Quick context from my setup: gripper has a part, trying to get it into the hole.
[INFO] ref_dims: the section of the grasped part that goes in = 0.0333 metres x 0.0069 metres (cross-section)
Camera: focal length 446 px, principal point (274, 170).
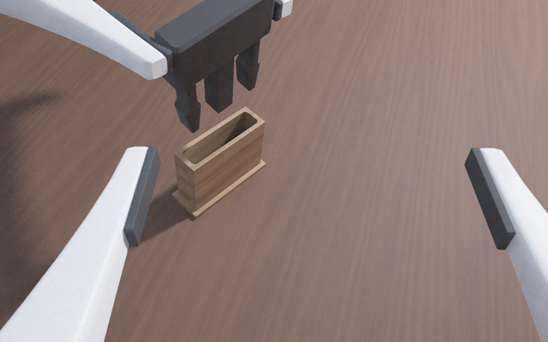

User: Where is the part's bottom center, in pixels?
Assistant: (218, 103)
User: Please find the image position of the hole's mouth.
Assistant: (221, 136)
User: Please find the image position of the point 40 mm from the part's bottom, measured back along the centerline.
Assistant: (218, 20)
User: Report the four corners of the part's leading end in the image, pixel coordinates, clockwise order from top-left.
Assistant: (179, 120), (242, 74), (255, 86), (192, 133)
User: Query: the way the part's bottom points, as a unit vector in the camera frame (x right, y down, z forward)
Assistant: [-0.11, 0.43, 0.90]
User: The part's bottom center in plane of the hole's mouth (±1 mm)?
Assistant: No
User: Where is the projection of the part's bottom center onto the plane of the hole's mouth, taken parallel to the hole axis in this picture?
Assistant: (218, 142)
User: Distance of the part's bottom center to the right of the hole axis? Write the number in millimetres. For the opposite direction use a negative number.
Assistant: -1.0
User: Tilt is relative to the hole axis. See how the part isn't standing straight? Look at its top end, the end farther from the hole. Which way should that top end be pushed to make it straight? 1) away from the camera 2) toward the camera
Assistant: 1
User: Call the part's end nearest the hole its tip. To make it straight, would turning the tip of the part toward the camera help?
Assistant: Yes
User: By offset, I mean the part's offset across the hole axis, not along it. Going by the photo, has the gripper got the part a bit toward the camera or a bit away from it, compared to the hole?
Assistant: A bit toward the camera, 3.0 mm.
